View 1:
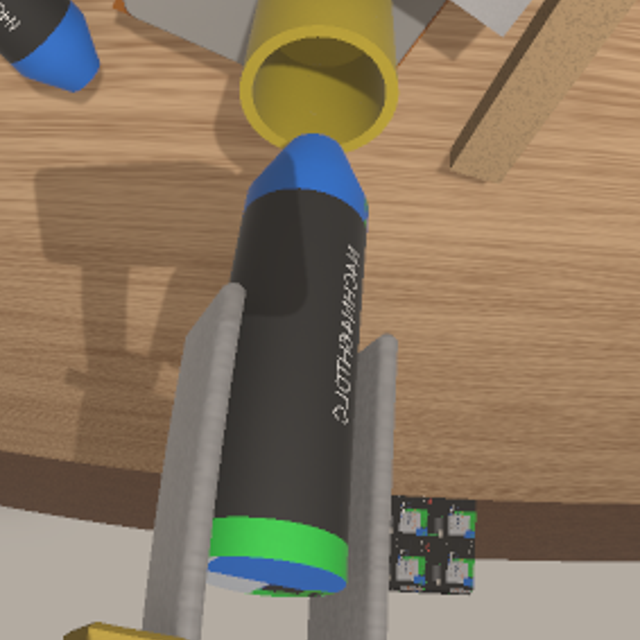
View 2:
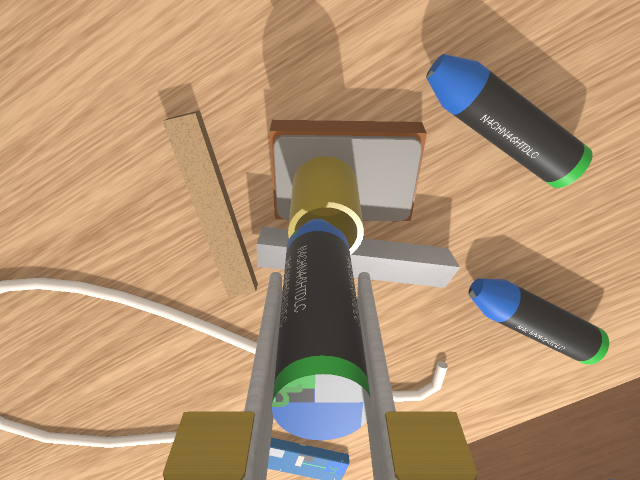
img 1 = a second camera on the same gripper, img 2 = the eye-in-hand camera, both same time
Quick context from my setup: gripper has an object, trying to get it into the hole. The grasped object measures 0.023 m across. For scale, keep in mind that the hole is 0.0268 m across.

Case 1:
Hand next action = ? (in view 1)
Swing the object's rear end 4.2° right and 6.6° towards the camera, pivoting on its leading end. Shift the object 8.4 mm towards the camera. Then guide it straight in.
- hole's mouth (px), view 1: (318, 94)
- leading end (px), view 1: (315, 154)
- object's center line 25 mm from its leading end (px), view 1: (300, 254)
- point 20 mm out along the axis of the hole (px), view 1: (315, 157)
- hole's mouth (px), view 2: (325, 233)
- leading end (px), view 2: (317, 231)
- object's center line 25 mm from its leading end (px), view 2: (318, 267)
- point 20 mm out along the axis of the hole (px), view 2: (326, 265)
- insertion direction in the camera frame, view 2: [0.00, -0.62, 0.78]
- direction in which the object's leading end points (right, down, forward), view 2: [-0.02, -0.51, 0.86]
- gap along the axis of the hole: 8.7 mm
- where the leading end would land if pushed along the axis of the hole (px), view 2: (317, 218)
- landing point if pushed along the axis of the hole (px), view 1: (316, 128)
